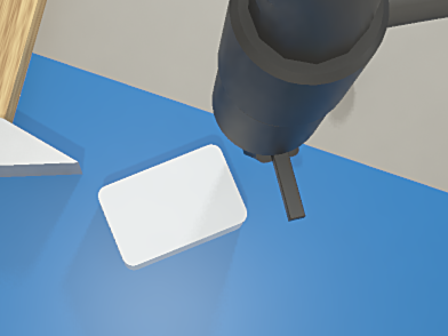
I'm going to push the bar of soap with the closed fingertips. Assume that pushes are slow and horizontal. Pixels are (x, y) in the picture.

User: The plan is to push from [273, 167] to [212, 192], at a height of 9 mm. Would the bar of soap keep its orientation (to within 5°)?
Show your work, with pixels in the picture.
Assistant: In the picture, it goes mostly left.
The center of mass is at [172, 208].
The push's line passes through the center of mass.
Pushing left, through the center of mass, slides it with almost no turn.
Answer: Yes.
